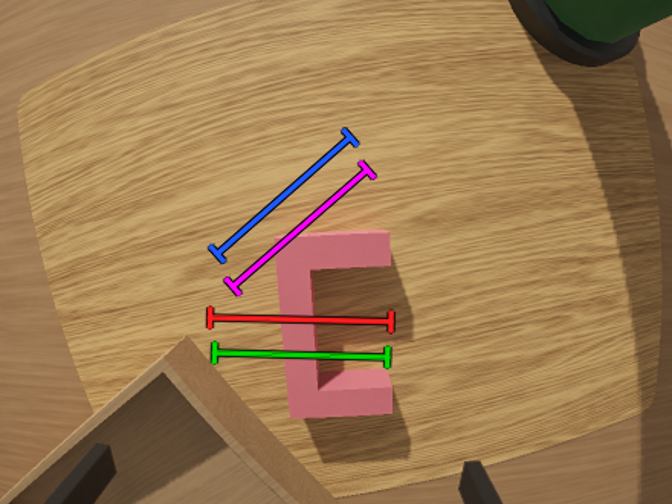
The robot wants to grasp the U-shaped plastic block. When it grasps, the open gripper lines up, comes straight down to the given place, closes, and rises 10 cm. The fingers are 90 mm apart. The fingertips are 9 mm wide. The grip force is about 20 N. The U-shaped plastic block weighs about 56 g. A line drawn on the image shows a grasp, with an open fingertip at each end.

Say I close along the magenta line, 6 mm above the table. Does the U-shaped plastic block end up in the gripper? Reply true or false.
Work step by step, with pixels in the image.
Open fingertips: (232, 286) and (367, 169)
Way in: clear.
The fingers overlap it by 18 mm from their tips.
They only catch its edge, so the first finger pushes it aside.
Answer: false
